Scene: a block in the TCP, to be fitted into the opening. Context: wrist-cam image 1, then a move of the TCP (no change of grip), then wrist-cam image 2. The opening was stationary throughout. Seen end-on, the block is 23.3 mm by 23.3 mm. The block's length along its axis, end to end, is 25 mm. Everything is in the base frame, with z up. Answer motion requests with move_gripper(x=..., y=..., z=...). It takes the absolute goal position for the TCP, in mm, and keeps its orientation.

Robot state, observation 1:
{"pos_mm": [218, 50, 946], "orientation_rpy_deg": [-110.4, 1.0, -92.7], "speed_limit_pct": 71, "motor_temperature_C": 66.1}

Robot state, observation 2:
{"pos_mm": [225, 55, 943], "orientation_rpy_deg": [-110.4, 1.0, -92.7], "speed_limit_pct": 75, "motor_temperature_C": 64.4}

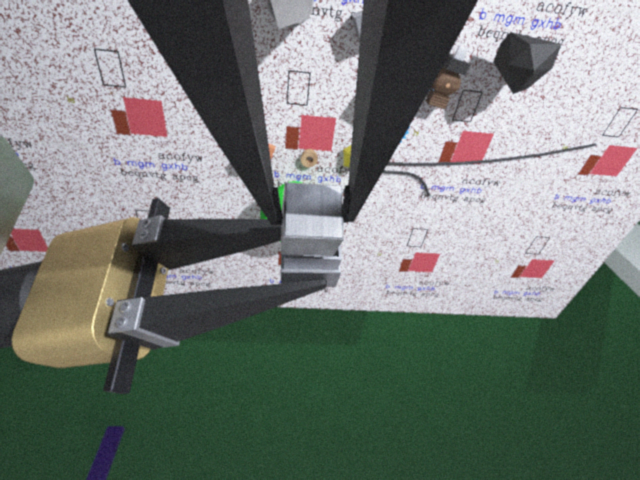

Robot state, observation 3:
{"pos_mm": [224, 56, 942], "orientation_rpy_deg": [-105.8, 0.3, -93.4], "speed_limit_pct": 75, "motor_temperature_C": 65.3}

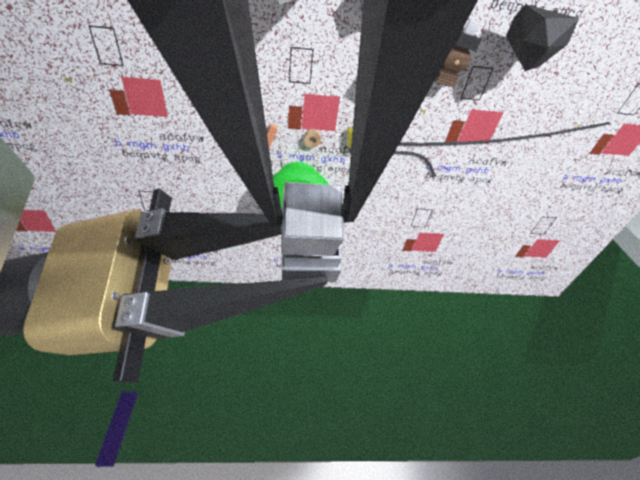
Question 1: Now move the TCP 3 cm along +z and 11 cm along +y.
move_gripper(x=224, y=166, z=972)
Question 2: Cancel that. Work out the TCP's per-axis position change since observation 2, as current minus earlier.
[-1, 1, -1]
